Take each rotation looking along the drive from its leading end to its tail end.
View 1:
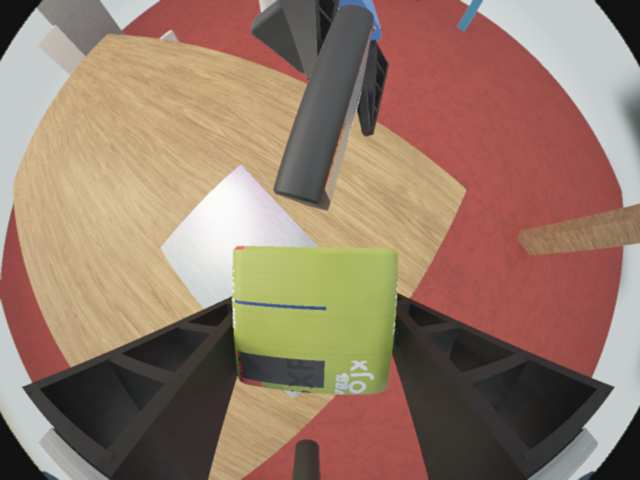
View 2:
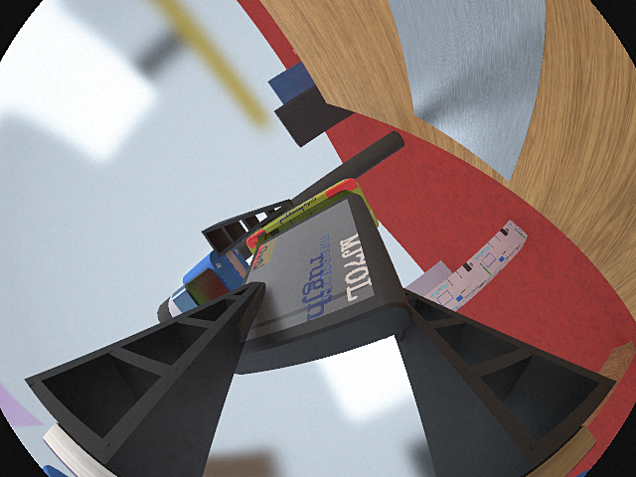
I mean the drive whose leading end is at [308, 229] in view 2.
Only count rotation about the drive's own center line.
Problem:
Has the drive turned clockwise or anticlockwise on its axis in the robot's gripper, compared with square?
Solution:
Clockwise

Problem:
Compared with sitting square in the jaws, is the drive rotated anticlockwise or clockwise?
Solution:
Clockwise
